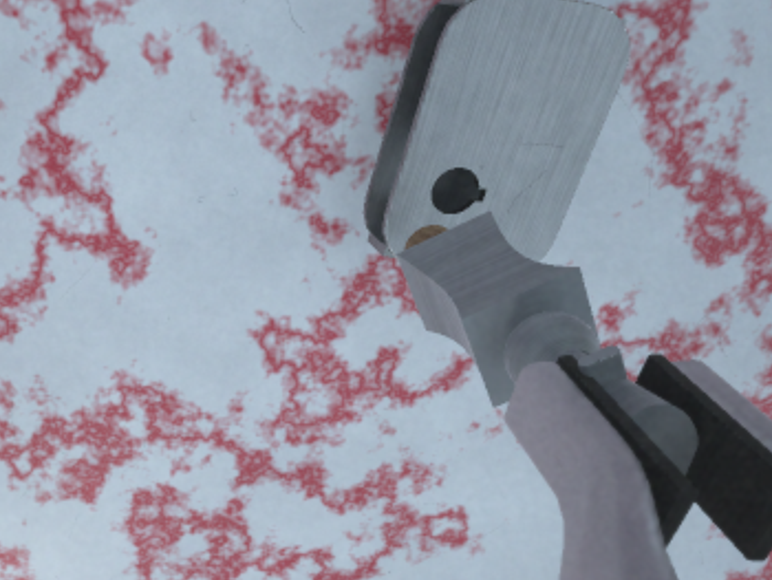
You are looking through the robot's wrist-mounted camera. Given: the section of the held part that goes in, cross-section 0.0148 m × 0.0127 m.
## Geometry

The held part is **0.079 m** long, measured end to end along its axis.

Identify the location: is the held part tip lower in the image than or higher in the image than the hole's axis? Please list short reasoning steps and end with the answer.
Leading end at (428, 247), hole at (455, 191)
Gap along the axis ≈ 17.7 mm
Pushed straight in, it lands at (400, 225)
Its miss has a component of 34.7 px toward the bottom of the picture
Scale that way ≈ 3.54 px/mm
Offset = 34.7 / 3.54 = 9.8 mm
Final answer: Lower
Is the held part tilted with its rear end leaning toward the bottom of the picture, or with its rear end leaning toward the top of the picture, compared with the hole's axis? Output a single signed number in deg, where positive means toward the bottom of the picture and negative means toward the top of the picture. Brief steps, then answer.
Leading end at (428, 247)
50 mm back along its center line: (542, 347)
If it were straight, that would be at (545, 339)
The difference has a component of 9.0 px toward the bottom of the picture
At about 4.93 px/mm, that's 9.0 / 4.93 = 1.8 mm
Its rear end leans asin(1.8 / 50) = 2° that way, so its leading end points toward the top of the picture
Final answer: 2
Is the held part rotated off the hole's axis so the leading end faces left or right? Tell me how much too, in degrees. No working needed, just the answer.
0 deg
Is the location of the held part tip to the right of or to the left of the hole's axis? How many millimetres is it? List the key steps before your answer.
Leading end at (428, 247), hole at (455, 191)
Gap along the axis ≈ 17.7 mm
Pushed straight in, it lands at (400, 225)
Its miss has a component of 48.4 px left
Scale that way ≈ 3.58 px/mm
Offset = 48.4 / 3.58 = 13.5 mm
Final answer: 13.5 mm left
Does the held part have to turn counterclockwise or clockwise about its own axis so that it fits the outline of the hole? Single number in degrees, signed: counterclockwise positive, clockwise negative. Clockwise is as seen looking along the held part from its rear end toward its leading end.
-37
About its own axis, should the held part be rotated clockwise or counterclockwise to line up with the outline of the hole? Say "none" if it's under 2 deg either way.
Clockwise
